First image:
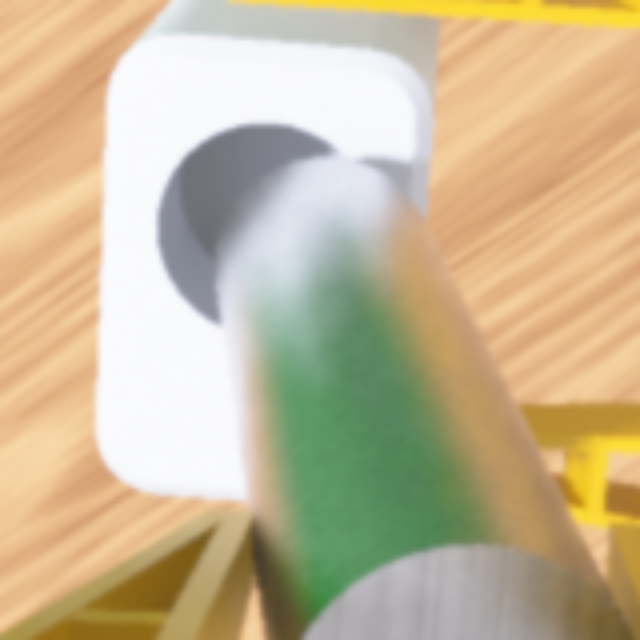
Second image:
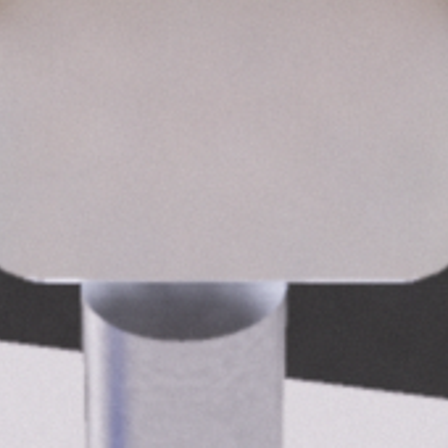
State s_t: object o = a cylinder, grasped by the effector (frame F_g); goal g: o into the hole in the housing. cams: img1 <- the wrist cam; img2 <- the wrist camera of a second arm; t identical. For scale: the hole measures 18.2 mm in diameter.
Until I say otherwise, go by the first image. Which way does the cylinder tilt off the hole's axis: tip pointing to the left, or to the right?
Left
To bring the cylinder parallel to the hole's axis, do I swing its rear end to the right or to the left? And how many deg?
Left, 8°
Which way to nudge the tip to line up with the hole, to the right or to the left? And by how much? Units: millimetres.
Left, 5 mm
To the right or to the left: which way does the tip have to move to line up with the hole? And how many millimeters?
Left, 5 mm
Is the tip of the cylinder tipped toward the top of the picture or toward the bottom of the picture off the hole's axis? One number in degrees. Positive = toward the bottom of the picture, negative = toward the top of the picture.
-1
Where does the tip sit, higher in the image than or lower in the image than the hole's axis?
Lower
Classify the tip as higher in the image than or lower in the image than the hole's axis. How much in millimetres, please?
Lower, 1 mm
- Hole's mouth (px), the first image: [267, 232]
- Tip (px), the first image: [324, 265]
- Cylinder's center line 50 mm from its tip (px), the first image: [392, 483]
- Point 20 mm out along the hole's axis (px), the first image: [245, 296]
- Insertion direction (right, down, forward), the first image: [-0.01, -0.30, 0.95]
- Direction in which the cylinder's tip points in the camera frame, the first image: [-0.15, -0.31, 0.94]
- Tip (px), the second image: [184, 280]
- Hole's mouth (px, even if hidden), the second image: [173, 193]
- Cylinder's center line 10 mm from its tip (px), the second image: [184, 382]
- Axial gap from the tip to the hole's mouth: 5 mm
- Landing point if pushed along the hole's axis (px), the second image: [183, 231]
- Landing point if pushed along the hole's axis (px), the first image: [328, 249]
